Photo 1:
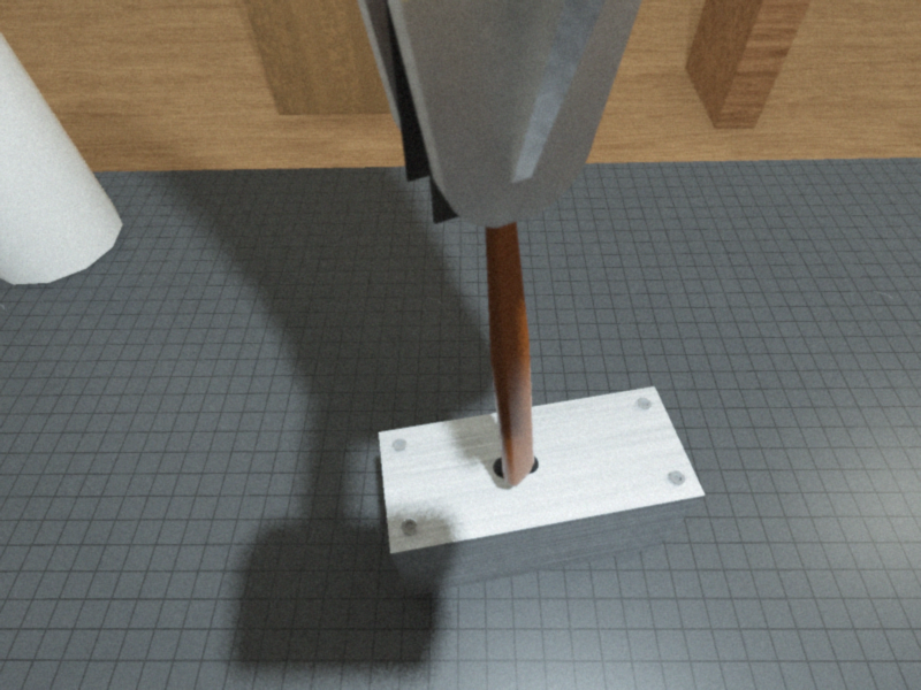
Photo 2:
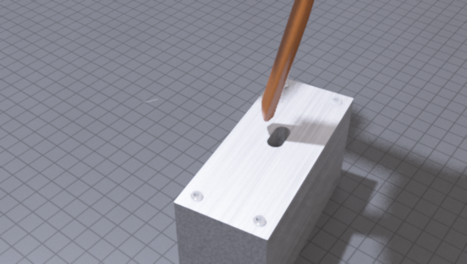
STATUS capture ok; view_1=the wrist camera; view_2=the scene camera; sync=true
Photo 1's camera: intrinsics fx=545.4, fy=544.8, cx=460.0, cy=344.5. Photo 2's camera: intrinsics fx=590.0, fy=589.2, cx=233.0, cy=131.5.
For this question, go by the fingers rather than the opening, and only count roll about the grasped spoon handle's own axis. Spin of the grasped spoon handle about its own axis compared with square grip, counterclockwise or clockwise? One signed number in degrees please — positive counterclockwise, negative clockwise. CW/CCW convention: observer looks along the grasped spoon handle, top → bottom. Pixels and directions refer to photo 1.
23
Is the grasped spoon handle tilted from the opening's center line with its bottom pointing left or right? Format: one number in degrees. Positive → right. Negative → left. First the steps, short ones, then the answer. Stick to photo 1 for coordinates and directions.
Bottom at [519, 478]
50 mm back along its center line: [508, 331]
If it were straight, that would be at [537, 368]
The difference has a component of 34.1 px left
At about 5.3 px/mm, that's 34.1 / 5.3 = 6.4 mm
Its top leans asin(6.4 / 50) = 7° that way, so its bottom points right
Final answer: 7
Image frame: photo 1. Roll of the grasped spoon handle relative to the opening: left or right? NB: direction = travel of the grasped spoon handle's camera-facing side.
Right
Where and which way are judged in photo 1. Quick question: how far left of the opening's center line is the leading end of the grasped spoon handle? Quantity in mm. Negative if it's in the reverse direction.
-1.4
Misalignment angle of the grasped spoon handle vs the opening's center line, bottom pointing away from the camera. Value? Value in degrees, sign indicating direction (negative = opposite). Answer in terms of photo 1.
-10
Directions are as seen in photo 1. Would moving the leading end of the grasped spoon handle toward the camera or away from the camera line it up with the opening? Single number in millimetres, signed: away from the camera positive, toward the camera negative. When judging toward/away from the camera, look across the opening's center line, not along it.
6.4
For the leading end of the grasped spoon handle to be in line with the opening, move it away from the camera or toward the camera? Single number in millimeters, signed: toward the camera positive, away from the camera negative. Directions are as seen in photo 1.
-6.4
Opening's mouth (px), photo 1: [516, 465]
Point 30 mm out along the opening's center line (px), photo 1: [523, 410]
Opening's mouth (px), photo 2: [278, 136]
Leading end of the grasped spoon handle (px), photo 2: [265, 116]
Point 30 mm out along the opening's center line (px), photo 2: [283, 70]
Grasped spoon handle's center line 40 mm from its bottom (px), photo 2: [295, 27]
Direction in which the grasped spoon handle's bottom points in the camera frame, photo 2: [-0.21, 0.71, 0.67]
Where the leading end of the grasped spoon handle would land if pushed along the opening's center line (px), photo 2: [264, 130]
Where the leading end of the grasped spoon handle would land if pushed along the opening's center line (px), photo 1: [518, 488]
